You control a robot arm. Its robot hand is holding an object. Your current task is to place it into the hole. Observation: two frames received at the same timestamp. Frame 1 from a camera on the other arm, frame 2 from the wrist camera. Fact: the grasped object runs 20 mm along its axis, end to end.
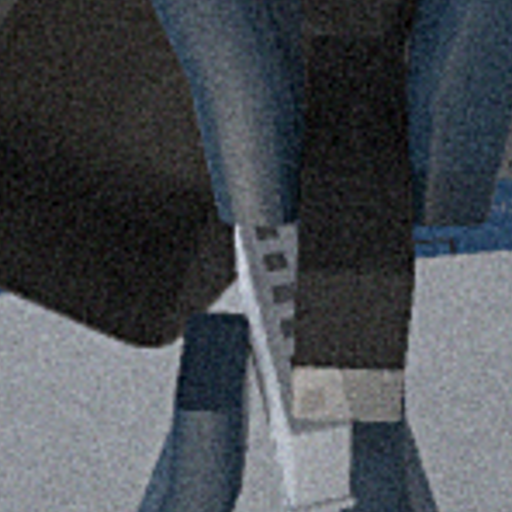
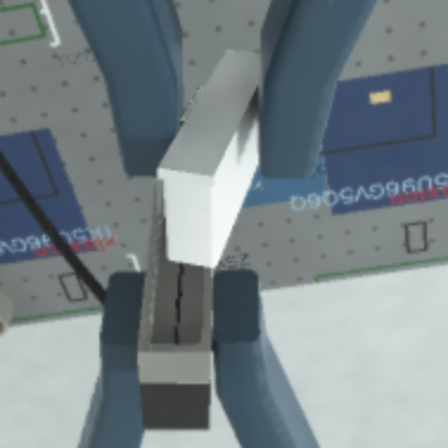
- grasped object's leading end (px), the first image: (288, 310)
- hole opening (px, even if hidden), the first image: (347, 284)
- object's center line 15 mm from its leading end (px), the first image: (290, 373)
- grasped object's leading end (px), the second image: (222, 195)
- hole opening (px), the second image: (180, 257)
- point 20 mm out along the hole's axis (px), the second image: (178, 177)
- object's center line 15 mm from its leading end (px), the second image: (221, 127)
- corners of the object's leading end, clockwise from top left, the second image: (227, 135), (267, 141), (215, 269), (166, 260)
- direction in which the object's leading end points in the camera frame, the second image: [-0.01, 0.84, 0.55]
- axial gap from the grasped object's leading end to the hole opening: 11 mm
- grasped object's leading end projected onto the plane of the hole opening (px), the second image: (221, 237)
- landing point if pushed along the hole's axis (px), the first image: (289, 252)

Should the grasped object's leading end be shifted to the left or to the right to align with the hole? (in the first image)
right

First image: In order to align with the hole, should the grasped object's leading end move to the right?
yes

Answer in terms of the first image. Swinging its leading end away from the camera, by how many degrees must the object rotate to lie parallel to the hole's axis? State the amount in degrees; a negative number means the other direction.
+5

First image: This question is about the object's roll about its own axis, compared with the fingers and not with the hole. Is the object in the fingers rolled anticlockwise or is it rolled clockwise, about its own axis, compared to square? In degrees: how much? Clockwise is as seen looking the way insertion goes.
clockwise, 15°

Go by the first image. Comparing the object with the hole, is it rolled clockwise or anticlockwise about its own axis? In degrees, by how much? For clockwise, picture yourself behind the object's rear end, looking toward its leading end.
clockwise, 15°

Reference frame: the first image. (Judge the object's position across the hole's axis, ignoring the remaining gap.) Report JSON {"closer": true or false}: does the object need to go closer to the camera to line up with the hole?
{"closer": true}

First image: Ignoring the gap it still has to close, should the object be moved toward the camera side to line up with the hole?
Yes

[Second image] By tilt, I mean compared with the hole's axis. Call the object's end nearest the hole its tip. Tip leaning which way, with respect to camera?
Toward the camera.

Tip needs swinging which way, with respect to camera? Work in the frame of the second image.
Away from the camera.

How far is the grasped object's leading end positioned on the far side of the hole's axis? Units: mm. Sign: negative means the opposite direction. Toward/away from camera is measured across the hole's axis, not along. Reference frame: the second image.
+5
